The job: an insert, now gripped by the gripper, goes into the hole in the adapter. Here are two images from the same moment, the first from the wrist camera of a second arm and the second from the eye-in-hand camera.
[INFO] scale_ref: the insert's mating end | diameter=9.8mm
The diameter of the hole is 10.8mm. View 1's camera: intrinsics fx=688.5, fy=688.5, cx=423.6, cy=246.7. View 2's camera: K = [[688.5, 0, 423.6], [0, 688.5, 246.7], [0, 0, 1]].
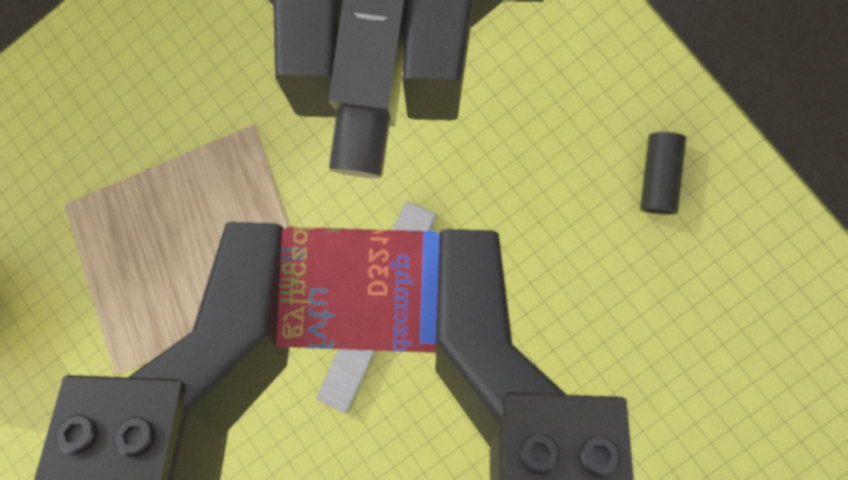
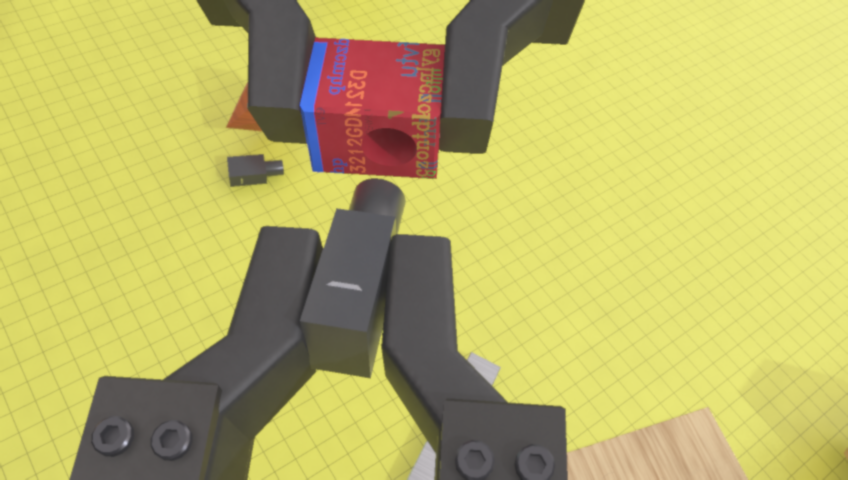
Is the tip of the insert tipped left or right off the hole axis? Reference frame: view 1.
Left
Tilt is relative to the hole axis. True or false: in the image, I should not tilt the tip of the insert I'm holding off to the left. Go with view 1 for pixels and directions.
True
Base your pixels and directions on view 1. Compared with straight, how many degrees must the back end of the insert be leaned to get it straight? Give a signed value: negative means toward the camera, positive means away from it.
+4°
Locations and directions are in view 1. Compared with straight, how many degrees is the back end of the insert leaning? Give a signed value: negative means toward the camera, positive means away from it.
-4°
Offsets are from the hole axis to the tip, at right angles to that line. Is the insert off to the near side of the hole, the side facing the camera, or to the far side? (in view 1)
far
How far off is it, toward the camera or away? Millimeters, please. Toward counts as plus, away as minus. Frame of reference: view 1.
-1.1 mm
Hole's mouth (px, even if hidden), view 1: (348, 232)
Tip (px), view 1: (355, 173)
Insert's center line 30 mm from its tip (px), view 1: (378, 9)
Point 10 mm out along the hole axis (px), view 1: (350, 176)
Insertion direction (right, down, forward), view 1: [-0.04, 1.00, -0.07]
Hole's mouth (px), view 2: (389, 147)
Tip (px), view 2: (380, 195)
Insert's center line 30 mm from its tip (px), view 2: (342, 334)
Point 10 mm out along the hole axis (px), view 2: (384, 187)
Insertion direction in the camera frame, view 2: [0.06, -0.83, 0.56]
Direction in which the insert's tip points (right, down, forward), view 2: [0.17, -0.79, 0.59]
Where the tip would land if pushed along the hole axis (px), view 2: (385, 151)
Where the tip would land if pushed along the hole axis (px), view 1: (352, 233)
